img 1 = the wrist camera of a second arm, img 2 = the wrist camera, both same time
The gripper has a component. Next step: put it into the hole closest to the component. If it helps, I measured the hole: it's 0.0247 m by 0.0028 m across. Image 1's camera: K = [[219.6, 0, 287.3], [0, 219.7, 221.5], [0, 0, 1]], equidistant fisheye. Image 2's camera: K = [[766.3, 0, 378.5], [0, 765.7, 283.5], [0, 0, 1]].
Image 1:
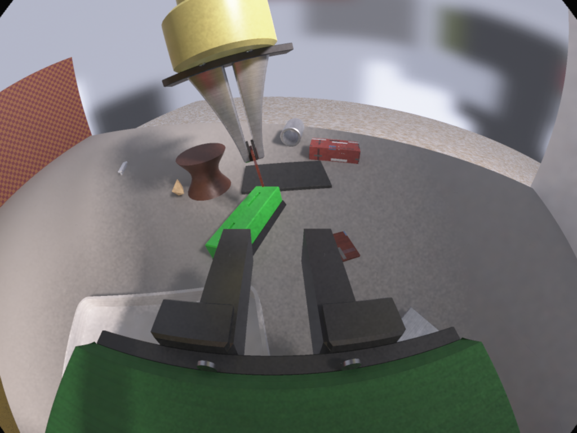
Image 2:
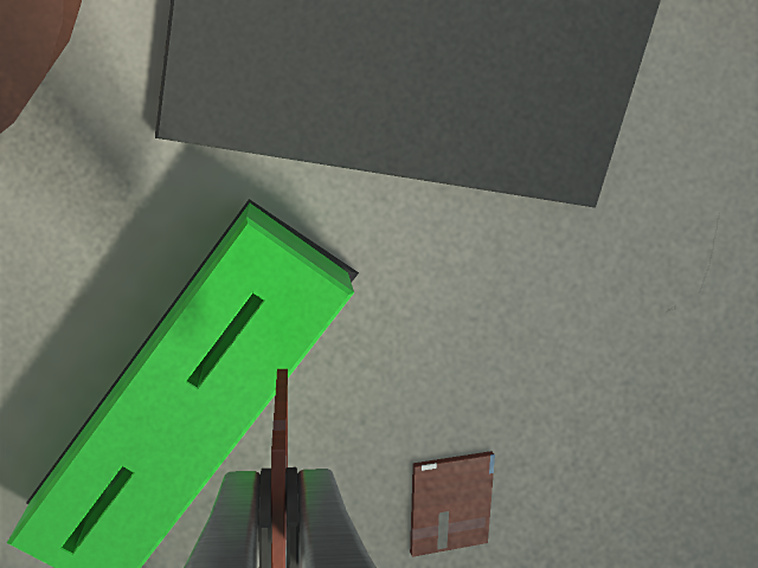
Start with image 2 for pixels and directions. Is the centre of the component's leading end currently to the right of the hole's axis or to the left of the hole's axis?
right

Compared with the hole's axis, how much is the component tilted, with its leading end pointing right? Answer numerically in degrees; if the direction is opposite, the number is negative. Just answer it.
1.3

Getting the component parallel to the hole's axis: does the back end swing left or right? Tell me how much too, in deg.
right, 1.3°

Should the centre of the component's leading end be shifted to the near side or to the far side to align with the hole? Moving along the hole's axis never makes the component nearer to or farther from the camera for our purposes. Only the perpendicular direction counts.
near side

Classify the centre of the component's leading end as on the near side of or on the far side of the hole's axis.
far side

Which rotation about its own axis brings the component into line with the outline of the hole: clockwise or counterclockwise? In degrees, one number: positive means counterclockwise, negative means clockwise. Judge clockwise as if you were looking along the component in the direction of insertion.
-35.7

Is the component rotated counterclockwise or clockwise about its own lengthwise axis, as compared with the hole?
counterclockwise
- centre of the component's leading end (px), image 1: (261, 181)
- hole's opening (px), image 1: (253, 198)
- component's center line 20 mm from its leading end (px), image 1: (255, 161)
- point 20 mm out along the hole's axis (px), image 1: (248, 181)
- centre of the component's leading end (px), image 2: (282, 425)
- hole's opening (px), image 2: (224, 341)
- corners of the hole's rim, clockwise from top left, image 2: (252, 293), (263, 300), (197, 388), (186, 381)
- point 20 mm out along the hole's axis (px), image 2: (217, 377)
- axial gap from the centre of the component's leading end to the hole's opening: 20.8 mm
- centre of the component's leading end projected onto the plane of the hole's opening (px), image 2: (282, 383)
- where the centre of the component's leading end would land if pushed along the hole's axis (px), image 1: (267, 200)
